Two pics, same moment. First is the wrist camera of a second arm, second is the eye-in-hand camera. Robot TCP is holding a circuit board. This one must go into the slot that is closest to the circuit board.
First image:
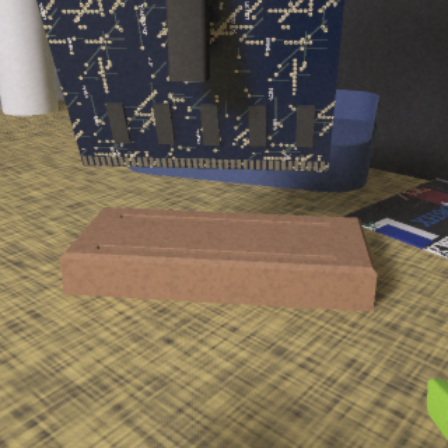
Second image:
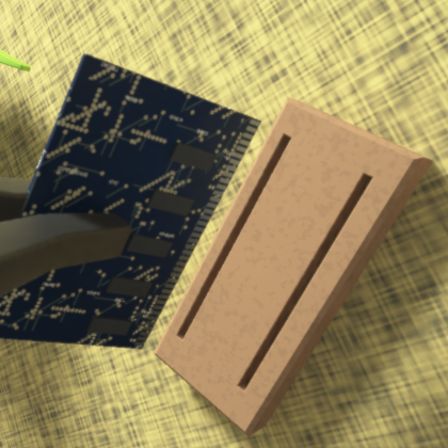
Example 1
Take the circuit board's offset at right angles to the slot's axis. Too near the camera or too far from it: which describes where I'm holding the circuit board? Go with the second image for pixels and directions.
Too near the camera.
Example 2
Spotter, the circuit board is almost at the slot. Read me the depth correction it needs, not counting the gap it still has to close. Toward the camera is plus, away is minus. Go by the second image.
-4.0 mm
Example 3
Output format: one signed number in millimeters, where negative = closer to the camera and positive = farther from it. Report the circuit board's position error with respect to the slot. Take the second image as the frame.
-4.0
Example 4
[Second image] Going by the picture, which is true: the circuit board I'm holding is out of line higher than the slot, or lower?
higher
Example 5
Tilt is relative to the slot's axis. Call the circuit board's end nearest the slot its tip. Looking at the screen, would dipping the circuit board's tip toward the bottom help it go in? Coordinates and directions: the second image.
No
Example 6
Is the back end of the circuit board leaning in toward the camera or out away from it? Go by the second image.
away
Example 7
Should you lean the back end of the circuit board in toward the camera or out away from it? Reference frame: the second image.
toward
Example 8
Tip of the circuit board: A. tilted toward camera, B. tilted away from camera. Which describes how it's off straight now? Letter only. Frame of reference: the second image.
A
